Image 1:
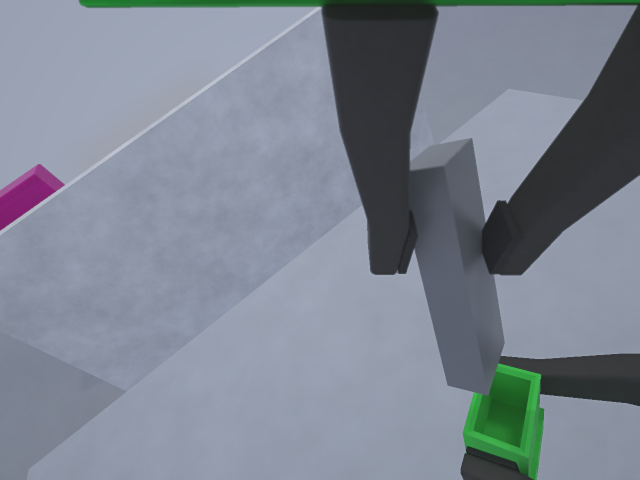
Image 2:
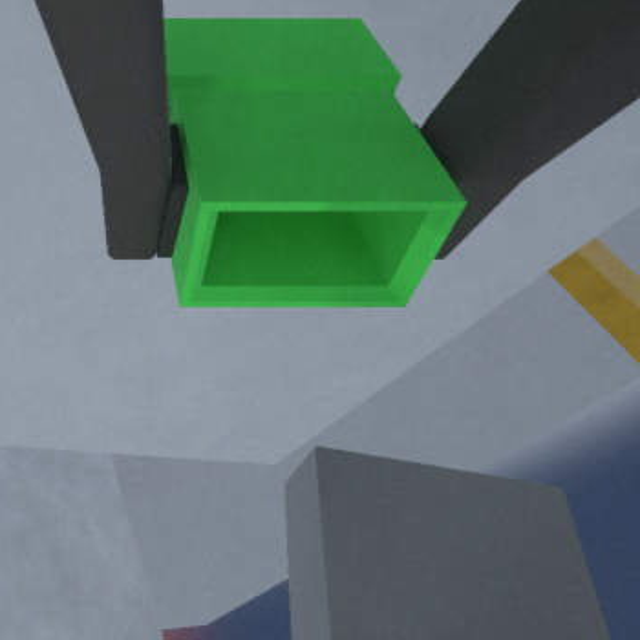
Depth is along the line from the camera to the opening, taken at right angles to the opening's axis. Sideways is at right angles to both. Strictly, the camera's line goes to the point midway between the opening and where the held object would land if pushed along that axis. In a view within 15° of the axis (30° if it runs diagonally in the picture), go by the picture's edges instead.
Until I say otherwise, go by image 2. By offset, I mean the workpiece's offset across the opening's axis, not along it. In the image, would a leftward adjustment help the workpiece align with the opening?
Yes
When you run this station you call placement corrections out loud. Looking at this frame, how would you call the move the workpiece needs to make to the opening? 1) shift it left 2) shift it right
1
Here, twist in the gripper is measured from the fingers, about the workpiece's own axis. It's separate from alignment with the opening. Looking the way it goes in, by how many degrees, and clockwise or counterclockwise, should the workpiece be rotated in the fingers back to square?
It should be rotated 35° counterclockwise back to square.
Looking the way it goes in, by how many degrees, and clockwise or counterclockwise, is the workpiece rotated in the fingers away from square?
It's rotated 35° clockwise away from square.
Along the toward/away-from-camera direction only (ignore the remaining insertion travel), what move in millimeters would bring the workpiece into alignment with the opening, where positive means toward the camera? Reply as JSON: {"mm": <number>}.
{"mm": 7.0}
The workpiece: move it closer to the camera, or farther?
Closer
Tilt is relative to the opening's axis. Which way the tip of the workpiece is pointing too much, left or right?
It points too much to the right.
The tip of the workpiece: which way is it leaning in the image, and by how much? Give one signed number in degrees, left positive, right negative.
-12°
